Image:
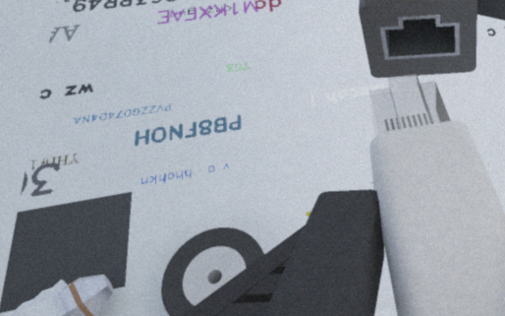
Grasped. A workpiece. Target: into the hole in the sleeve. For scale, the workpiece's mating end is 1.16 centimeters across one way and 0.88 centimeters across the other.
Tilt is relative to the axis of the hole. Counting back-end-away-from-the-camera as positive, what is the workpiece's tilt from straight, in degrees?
-16.8 degrees

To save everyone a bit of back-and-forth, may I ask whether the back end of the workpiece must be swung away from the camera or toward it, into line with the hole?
Away

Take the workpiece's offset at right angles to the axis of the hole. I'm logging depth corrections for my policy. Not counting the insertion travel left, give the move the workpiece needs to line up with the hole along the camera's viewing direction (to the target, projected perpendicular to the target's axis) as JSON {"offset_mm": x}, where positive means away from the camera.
{"offset_mm": -6}

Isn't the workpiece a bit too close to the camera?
No

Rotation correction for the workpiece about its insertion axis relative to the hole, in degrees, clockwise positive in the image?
-3.6

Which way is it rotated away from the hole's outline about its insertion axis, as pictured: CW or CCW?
CW

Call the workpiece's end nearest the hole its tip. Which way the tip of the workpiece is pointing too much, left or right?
It points too much to the left.

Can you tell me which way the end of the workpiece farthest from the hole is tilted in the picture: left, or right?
Right

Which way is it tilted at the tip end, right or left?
left

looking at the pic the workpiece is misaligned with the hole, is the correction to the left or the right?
to the right

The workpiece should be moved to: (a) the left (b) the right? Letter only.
b

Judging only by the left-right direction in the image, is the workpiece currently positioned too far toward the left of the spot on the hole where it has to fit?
Yes
